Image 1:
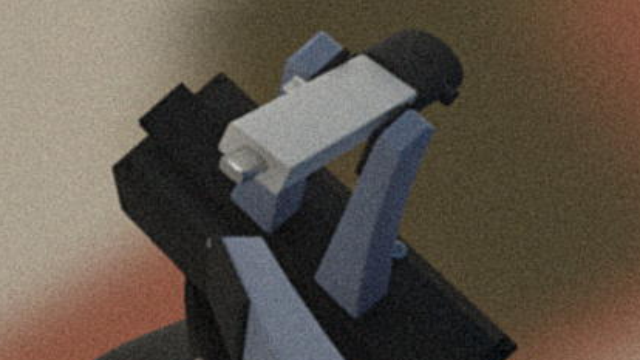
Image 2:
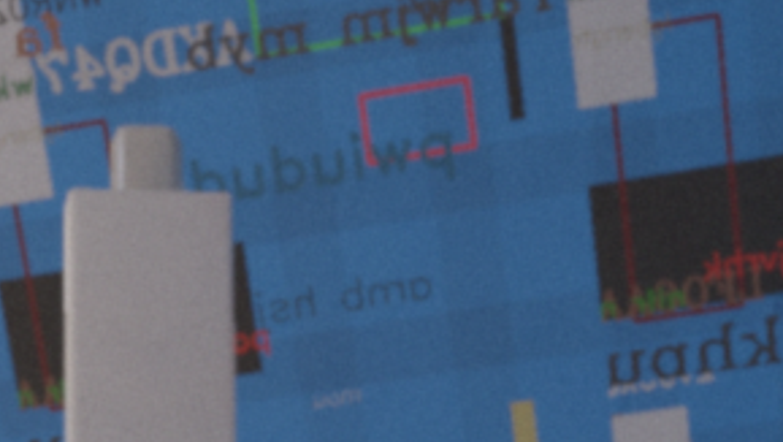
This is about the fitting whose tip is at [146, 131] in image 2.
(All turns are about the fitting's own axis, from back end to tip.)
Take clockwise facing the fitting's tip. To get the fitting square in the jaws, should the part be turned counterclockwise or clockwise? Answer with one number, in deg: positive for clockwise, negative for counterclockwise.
7
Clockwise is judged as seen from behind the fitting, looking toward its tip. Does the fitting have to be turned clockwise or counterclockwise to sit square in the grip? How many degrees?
Counterclockwise, 7 degrees
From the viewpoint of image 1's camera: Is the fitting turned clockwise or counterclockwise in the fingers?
Counterclockwise
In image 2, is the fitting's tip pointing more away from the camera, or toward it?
Away
